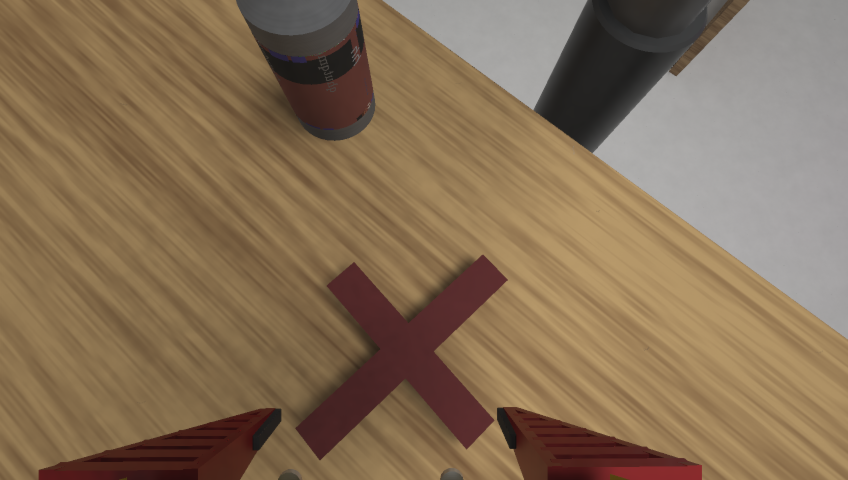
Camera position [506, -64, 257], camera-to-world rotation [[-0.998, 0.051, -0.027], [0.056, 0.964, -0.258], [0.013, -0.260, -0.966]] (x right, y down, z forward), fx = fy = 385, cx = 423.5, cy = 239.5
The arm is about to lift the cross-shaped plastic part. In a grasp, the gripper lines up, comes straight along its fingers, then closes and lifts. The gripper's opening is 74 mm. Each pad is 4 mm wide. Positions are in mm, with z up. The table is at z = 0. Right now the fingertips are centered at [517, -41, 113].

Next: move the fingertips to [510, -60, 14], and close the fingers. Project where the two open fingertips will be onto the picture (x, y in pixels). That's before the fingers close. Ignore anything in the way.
[351, 351] and [473, 351]

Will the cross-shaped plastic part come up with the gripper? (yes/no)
yes

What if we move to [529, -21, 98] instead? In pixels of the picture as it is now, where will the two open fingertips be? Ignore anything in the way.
[261, 470] and [463, 468]

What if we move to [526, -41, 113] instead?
[255, 416] and [470, 415]
